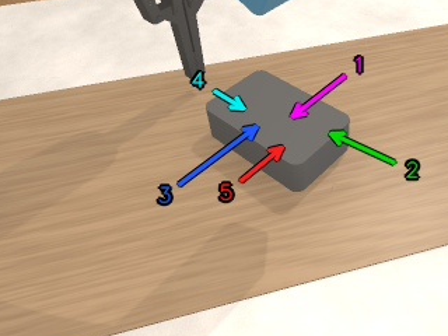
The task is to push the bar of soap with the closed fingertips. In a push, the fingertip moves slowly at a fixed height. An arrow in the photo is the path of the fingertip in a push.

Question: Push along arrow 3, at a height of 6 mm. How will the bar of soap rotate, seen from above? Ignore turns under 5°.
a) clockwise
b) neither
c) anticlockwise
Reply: a
